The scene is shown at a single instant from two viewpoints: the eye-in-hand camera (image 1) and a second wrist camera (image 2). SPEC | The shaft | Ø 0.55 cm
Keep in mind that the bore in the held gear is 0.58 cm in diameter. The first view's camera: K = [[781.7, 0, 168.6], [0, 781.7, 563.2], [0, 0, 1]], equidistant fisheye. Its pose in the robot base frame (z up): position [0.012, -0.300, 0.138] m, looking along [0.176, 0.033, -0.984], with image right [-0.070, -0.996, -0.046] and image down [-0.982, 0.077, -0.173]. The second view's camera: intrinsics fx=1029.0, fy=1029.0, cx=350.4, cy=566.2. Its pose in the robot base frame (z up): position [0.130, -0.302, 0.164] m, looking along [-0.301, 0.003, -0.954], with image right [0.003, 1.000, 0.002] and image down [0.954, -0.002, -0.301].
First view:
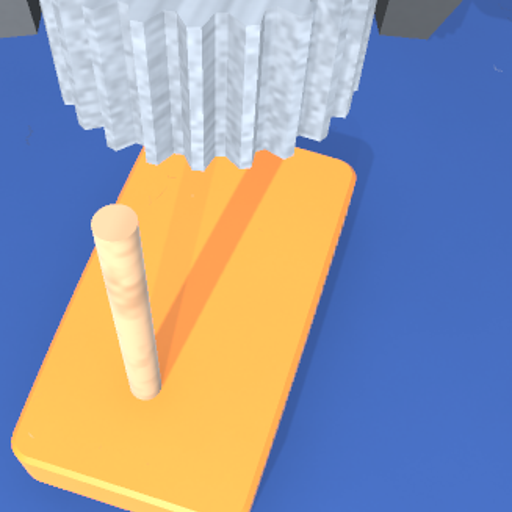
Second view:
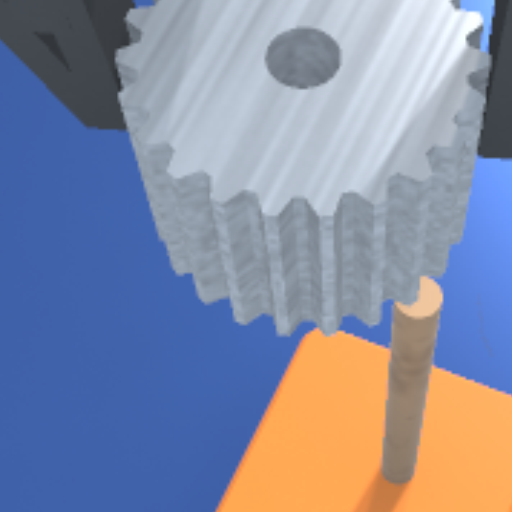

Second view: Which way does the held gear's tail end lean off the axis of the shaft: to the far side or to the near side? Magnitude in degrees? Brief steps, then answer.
If it were straight, the held gear would be seen about 37° from end-on
It's seen about 37° from end-on
Its tail end leans 37 - 37 = 0°
So: 0°
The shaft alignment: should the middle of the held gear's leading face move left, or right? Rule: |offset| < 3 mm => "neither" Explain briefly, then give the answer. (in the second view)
Lower end at (311, 199), shaft at (418, 296)
Gap along the axis ≈ 21.6 mm
Pushed straight on, it lands at (317, 323)
Its miss has a component of 99.7 px left
Scale that way ≈ 8.95 px/mm
Offset = 99.7 / 8.95 = 11.1 mm
So: Right
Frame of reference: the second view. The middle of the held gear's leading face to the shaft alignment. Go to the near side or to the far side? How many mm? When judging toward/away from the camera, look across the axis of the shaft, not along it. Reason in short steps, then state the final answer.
The second view: lower end at (311, 199), shaft at (418, 296)
The first view: lower end at (208, 61), shaft at (114, 222)
Let g be the gap along the axis, d the offset away from the second view's camera, and s the offset to the right in the second view
s ≈ -11.1 mm
In the second view it looks 7.5 mm out along the axis: 0.54 g + 0.84 d + 0.07 s = 7.5
In the first view it looks 14.3 mm out along the axis: 0.58 g - 0.8 d + 0.12 s = 14.3
Solving: g = 21.5 mm, d = -4.0 mm
So: Far side, 4.0 mm
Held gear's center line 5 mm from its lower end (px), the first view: (208, 23)
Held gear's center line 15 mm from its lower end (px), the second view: (304, 74)
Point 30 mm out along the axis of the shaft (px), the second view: (441, 100)
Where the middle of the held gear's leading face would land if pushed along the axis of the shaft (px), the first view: (209, 191)
